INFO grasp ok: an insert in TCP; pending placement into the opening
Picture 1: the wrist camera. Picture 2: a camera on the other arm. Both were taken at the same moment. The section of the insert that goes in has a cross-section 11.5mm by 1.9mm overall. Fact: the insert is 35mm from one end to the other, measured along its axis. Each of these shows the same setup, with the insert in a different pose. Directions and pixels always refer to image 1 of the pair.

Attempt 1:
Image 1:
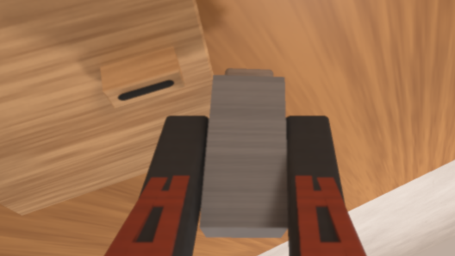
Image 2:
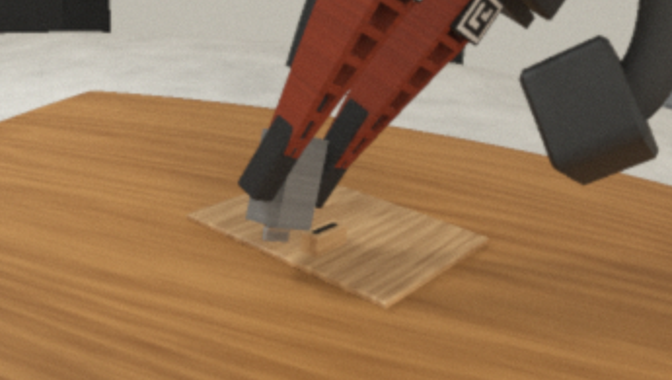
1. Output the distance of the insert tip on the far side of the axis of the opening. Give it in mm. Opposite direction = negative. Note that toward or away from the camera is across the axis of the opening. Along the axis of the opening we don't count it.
1.6

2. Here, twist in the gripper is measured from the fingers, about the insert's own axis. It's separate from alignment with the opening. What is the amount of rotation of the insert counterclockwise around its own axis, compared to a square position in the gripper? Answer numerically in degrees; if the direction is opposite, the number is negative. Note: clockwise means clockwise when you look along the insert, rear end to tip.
-4

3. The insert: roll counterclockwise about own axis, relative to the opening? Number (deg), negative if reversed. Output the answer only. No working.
-4

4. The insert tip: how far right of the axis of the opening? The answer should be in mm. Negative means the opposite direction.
23.5

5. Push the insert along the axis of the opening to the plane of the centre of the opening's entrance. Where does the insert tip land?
x=246, y=64

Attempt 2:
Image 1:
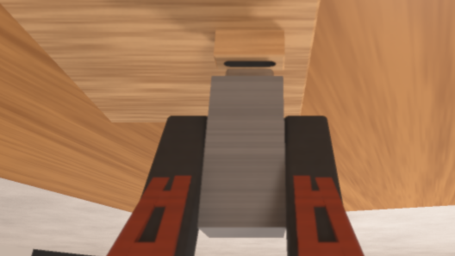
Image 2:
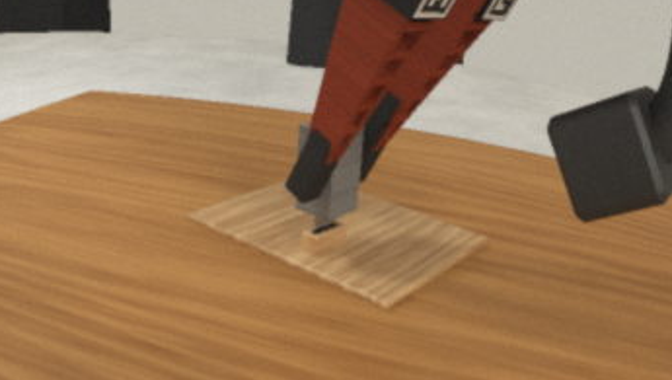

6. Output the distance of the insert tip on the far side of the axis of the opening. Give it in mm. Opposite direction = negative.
0.0

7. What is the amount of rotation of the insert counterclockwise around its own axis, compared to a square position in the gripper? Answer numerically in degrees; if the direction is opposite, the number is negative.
0

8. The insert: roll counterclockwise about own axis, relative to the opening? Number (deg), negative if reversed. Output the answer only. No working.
0

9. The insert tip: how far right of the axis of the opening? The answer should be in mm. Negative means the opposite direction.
0.0

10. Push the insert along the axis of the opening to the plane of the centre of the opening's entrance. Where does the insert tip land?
x=249, y=63

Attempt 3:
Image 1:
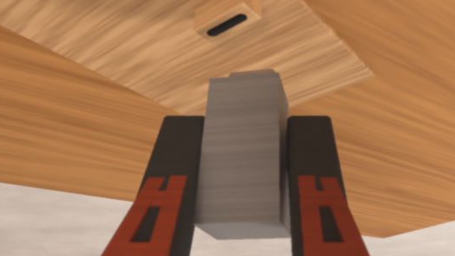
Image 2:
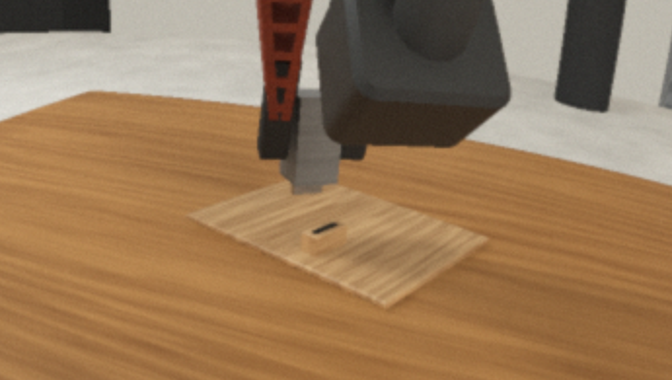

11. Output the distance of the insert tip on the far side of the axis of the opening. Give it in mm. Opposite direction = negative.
3.1

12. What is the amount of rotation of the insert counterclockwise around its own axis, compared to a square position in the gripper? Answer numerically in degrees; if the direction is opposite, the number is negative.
10

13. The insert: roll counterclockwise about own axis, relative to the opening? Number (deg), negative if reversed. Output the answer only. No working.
-26

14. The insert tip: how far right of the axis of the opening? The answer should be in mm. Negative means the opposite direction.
6.6

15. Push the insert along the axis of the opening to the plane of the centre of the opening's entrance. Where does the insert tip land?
x=252, y=34

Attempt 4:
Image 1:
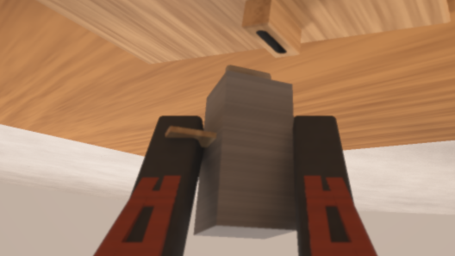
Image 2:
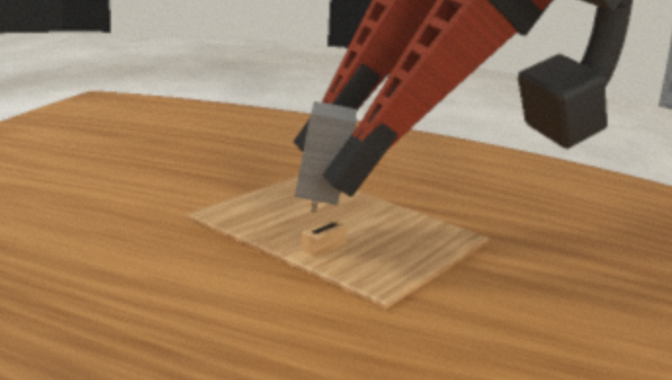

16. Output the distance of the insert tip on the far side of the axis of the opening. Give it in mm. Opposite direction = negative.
2.9

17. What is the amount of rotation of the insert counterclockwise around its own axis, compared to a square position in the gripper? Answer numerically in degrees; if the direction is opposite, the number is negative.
-24

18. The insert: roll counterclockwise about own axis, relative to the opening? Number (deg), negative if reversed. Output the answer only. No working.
38

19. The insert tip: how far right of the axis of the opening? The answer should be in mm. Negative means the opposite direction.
-4.6

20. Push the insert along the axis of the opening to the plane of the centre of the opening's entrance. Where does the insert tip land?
x=252, y=45

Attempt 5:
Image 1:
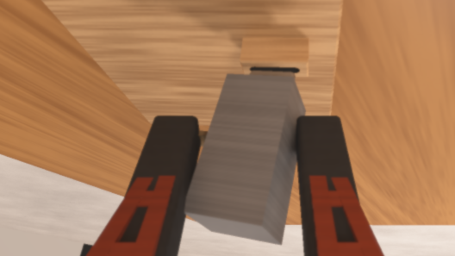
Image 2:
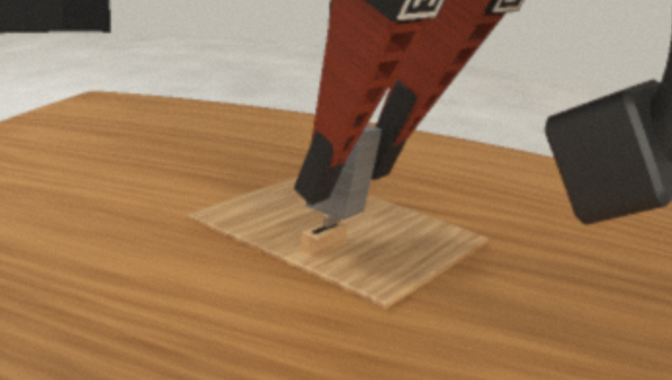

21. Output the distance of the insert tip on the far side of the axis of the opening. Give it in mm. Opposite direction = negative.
-2.9

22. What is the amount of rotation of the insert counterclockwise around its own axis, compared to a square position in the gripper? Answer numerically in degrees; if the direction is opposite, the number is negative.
15

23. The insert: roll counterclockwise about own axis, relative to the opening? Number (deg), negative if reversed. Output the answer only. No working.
10

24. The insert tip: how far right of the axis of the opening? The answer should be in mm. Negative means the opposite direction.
-0.4

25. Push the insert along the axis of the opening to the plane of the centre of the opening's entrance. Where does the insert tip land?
x=273, y=63

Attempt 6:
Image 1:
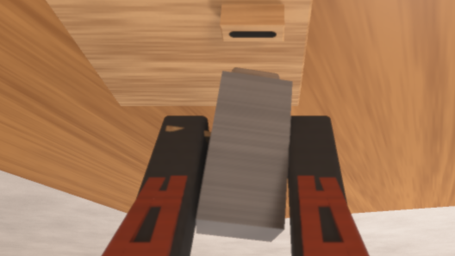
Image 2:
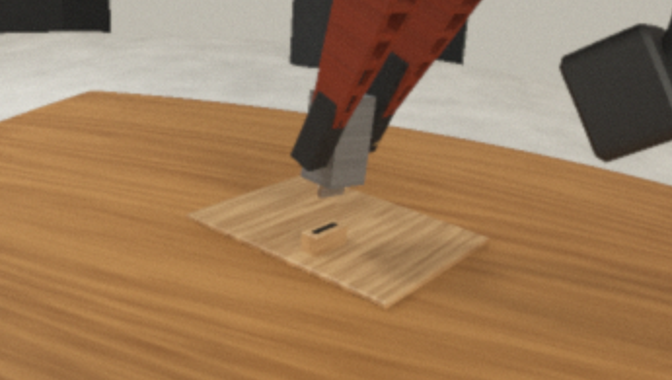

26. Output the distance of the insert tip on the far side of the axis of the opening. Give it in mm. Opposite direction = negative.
-2.5

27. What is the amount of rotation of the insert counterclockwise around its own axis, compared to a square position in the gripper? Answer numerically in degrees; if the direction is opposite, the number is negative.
-9

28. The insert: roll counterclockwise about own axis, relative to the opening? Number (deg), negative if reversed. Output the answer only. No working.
-9

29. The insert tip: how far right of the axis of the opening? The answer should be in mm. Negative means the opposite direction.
1.1

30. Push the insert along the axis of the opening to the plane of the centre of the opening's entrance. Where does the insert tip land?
x=257, y=28
